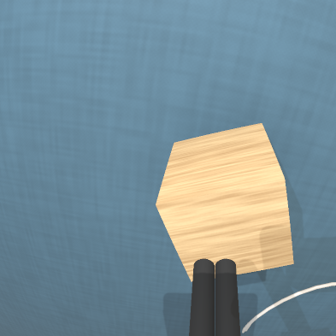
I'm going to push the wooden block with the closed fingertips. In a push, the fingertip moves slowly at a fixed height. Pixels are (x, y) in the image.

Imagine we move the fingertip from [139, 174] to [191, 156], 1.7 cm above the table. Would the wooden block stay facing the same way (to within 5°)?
No.
